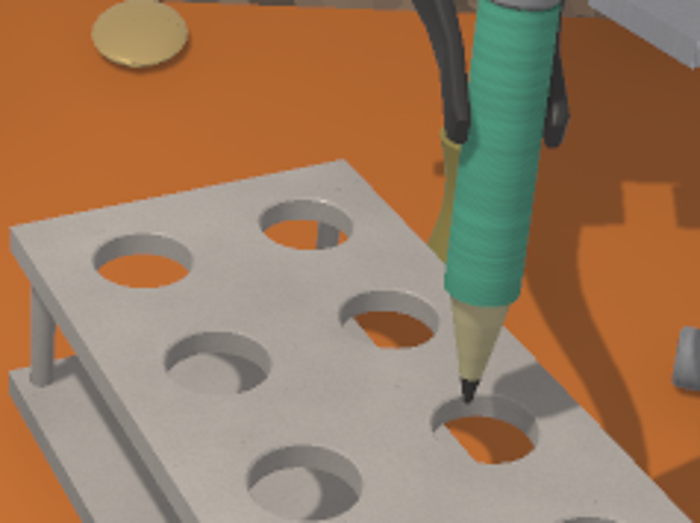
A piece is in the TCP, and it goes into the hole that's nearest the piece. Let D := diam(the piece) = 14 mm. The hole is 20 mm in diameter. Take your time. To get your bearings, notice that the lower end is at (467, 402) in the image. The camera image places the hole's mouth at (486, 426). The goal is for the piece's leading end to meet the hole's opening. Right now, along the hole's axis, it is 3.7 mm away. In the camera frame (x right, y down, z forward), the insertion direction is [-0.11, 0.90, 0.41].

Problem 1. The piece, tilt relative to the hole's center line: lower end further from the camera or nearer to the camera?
Nearer

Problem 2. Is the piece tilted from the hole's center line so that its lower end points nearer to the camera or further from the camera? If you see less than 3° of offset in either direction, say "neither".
Nearer

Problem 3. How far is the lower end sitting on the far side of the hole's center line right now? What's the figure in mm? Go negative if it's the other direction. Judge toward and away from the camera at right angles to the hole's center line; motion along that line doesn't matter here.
1

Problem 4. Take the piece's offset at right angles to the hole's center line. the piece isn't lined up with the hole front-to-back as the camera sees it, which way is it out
back, away from the camera
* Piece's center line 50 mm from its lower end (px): (499, 156)
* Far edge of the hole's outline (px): (490, 393)
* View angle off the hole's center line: 52°
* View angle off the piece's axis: 58°
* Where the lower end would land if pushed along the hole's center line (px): (465, 418)
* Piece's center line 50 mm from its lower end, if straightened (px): (498, 168)
